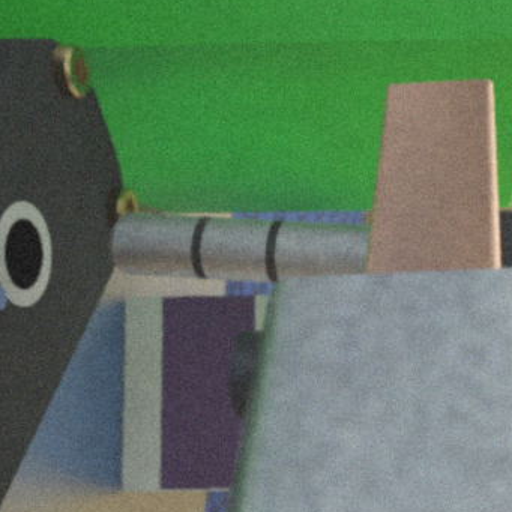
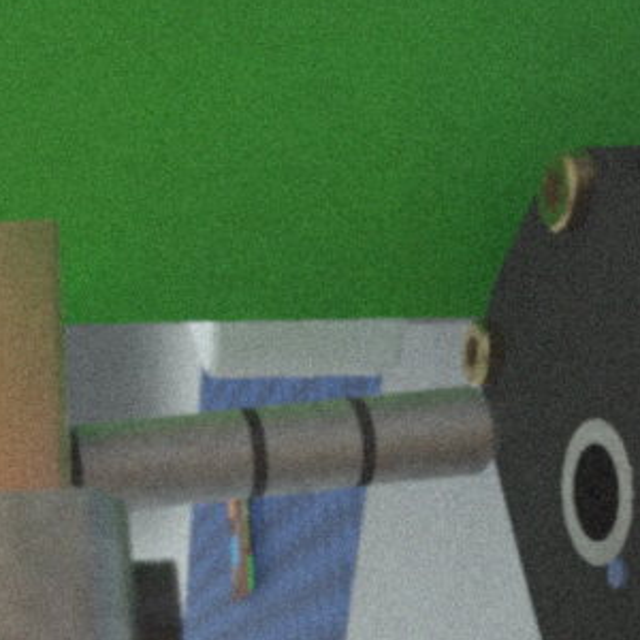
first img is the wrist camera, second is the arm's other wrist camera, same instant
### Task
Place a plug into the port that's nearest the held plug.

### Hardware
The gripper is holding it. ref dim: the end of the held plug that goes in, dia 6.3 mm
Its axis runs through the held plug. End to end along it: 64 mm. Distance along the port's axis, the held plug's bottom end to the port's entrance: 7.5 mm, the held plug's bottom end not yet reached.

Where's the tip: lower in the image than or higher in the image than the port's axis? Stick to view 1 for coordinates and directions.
higher
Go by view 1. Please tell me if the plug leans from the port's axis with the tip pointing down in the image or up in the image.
up
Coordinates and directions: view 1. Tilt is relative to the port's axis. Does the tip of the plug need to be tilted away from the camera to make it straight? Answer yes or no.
no
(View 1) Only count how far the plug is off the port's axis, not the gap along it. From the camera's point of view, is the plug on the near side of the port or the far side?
The far side.
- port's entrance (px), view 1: [24, 254]
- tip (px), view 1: [119, 242]
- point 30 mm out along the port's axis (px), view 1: [330, 249]
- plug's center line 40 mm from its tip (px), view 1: [508, 264]
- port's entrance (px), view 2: [595, 492]
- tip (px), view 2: [485, 428]
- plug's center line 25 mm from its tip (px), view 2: [135, 464]
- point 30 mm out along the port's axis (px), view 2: [168, 498]
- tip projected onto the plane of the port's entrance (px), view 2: [592, 426]
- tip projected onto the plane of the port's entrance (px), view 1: [47, 244]
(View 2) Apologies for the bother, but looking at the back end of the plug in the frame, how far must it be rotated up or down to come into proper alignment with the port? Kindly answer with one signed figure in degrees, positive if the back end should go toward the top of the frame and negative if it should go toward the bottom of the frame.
+5°
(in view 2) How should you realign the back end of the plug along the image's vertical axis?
Tilt it up
